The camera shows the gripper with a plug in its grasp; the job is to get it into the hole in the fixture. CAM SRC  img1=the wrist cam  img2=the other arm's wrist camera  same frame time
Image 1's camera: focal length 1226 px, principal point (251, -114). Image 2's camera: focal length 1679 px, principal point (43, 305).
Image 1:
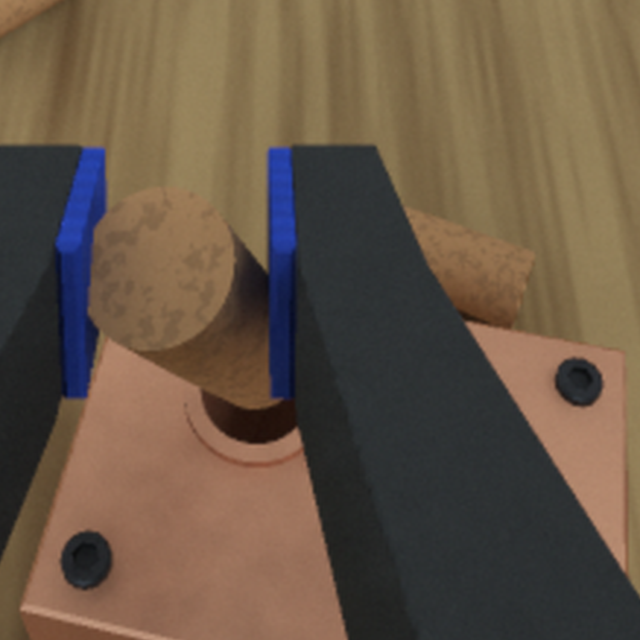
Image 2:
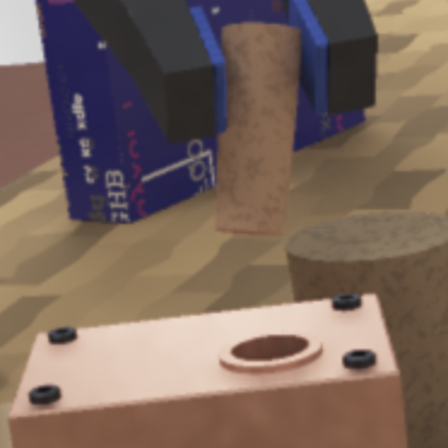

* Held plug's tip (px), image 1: (256, 351)
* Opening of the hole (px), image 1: (256, 387)
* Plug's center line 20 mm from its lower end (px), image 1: (199, 303)
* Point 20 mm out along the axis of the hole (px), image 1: (256, 296)
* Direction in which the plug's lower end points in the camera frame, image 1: [0.25, 0.52, 0.82]
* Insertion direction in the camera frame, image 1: [0.01, 0.74, 0.67]
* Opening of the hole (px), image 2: (269, 347)
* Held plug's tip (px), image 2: (249, 232)
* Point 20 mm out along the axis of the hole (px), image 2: (254, 227)
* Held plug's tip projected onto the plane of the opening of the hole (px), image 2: (262, 339)
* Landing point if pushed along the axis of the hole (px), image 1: (256, 430)
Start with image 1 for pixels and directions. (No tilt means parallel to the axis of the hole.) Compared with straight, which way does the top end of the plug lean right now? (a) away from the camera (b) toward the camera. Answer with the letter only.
b
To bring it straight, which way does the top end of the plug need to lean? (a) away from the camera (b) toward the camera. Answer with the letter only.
a
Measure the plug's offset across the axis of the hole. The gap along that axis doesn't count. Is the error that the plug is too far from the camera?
No
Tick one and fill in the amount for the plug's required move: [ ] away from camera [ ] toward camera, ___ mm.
Away from camera, 4.8 mm
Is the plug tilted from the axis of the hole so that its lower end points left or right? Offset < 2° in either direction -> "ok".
Right
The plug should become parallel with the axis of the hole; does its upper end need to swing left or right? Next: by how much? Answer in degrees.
14° right
